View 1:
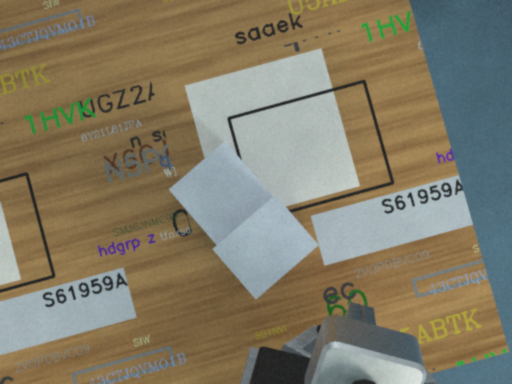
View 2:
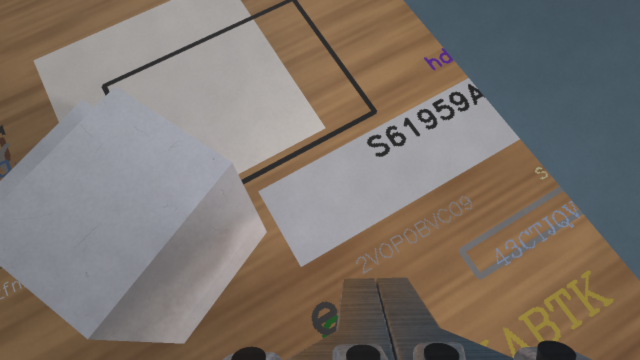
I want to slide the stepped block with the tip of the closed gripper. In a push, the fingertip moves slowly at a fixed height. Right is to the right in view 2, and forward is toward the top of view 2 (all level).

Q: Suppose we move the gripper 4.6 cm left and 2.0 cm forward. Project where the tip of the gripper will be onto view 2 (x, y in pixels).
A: (157, 217)

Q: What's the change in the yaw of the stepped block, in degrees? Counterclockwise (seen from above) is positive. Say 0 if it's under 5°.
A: 0

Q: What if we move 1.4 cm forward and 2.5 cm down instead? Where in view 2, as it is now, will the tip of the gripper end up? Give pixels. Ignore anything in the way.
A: (362, 265)

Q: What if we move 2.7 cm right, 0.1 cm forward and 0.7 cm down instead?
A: (500, 311)

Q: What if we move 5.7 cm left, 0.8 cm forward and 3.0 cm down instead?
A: (150, 293)

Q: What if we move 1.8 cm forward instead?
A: (371, 226)
